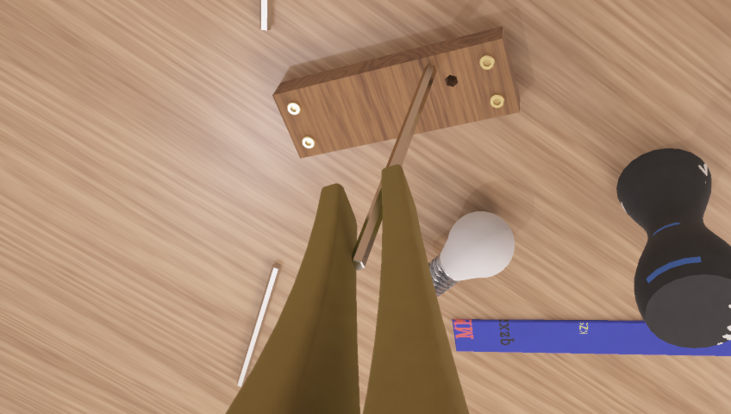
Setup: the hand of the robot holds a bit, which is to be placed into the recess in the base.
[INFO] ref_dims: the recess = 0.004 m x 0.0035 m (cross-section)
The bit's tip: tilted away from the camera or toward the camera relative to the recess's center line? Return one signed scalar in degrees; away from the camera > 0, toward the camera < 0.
-10
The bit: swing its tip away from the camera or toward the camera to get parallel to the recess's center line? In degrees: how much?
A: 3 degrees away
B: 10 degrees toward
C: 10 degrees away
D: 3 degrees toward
C
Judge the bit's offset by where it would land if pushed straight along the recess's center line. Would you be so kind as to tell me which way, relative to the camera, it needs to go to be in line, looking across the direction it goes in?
Away from the camera
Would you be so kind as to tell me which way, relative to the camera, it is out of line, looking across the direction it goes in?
Toward the camera
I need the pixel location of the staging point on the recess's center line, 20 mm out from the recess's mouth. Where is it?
(445, 112)
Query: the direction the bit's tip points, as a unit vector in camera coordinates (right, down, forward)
[0.27, -0.69, 0.67]
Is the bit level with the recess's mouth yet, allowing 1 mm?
yes
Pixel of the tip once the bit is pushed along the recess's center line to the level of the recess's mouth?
(431, 68)
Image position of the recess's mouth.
(451, 80)
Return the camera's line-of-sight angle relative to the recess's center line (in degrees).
25
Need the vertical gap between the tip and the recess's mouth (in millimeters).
0
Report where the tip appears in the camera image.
(430, 68)
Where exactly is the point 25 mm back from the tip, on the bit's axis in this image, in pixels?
(411, 120)
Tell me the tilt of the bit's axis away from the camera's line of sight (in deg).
35
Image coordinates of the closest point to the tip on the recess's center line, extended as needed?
(451, 81)
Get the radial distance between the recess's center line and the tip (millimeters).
7
